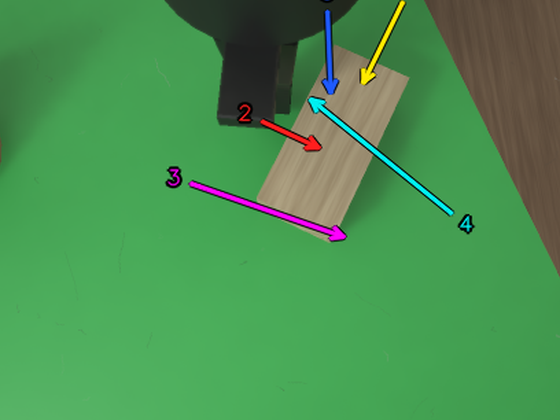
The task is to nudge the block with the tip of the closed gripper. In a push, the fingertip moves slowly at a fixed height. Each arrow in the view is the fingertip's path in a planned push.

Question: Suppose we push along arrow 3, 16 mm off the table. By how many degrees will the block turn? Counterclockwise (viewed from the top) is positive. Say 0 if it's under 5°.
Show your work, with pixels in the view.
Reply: The push goes from (191, 183) to (343, 236).
In the view, it goes mostly right.
The center of mass is at (332, 146). Projected to the push's height, it's at (333, 142).
The push's line passes below the center of mass.
Pushing right, below the center of mass, turns it counterclockwise.
Answer: 46
